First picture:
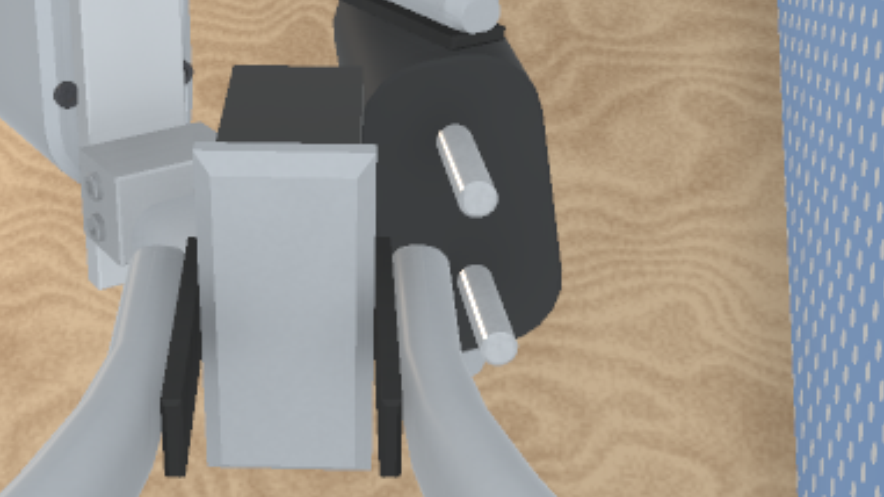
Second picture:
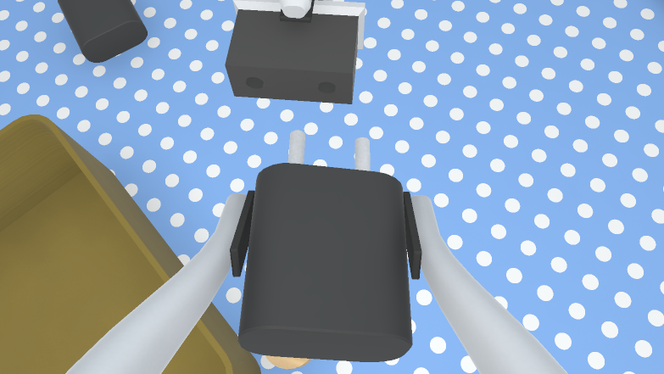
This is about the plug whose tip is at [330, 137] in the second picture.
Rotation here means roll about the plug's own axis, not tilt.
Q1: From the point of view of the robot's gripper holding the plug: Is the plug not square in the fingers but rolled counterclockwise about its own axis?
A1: No
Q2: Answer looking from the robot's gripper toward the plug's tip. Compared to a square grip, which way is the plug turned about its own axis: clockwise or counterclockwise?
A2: Clockwise
